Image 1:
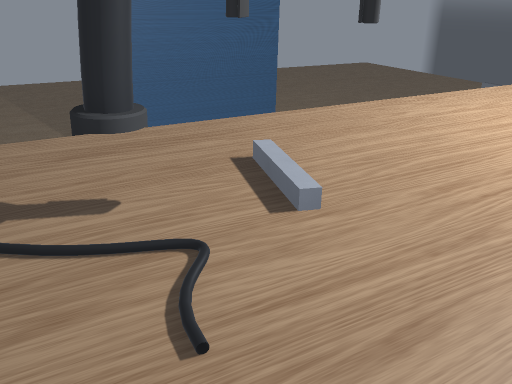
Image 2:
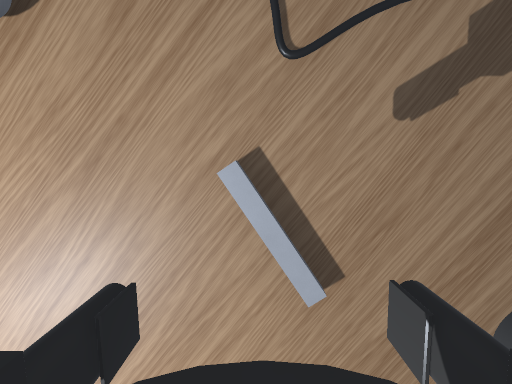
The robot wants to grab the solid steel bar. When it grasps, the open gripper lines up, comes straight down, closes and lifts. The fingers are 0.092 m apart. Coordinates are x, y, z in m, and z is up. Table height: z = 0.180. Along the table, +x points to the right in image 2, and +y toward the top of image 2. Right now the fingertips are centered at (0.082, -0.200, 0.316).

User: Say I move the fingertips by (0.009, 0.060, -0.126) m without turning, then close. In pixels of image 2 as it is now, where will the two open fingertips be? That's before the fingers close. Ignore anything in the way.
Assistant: (215, 156) and (327, 154)

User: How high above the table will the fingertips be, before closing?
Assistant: 0.011 m

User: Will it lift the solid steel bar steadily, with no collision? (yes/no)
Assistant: no
